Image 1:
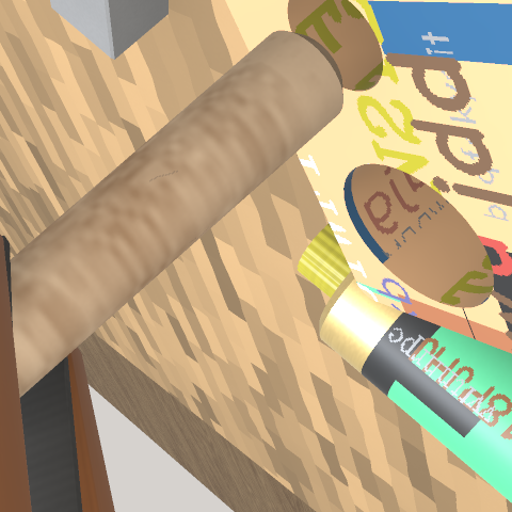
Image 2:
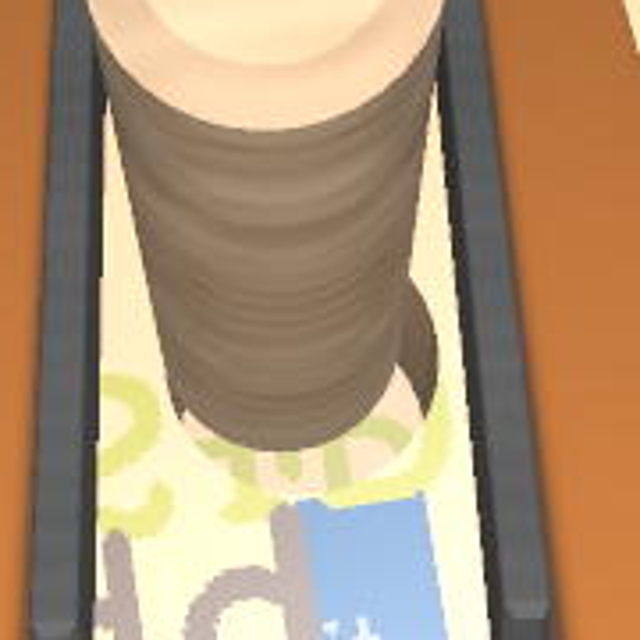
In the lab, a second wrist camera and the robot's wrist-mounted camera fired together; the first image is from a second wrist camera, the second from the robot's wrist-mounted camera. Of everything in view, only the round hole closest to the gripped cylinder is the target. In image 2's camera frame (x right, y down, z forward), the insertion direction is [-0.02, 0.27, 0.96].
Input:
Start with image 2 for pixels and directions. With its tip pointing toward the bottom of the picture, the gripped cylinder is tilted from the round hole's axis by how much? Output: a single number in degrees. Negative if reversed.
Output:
0
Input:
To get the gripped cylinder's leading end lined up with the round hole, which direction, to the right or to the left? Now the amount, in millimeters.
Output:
right, 1.3 mm
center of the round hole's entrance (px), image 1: (333, 39)
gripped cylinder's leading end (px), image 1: (313, 66)
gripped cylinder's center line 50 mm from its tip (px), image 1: (44, 303)
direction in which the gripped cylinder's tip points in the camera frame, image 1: [0.74, -0.66, 0.11]
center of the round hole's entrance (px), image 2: (302, 358)
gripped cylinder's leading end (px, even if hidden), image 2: (280, 341)
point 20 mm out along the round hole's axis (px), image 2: (301, 278)
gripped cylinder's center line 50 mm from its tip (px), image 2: (270, 83)
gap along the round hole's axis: 4.4 mm
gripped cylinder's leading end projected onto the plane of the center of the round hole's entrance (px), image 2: (281, 358)
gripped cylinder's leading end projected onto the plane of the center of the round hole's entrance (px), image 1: (335, 47)
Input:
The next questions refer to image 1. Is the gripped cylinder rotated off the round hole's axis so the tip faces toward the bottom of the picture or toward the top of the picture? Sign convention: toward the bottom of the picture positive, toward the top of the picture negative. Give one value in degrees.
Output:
0
